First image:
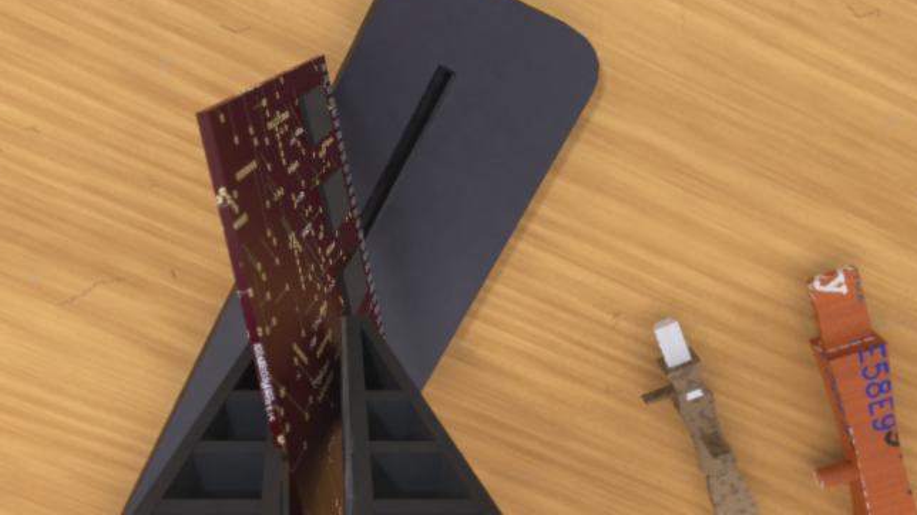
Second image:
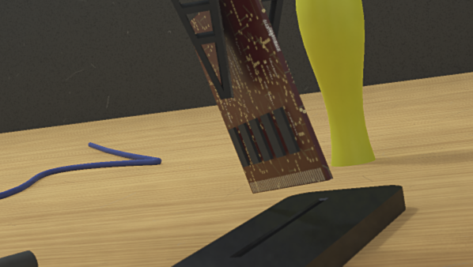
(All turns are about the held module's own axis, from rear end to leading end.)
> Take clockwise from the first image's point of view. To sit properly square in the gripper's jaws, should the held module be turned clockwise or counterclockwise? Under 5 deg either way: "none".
Clockwise
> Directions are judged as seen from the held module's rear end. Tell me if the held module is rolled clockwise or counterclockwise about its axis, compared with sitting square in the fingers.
Counterclockwise
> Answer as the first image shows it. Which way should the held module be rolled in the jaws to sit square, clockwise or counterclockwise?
Clockwise
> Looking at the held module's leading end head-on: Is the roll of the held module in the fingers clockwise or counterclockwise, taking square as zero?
Clockwise
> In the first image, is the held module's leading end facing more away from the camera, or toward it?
Away
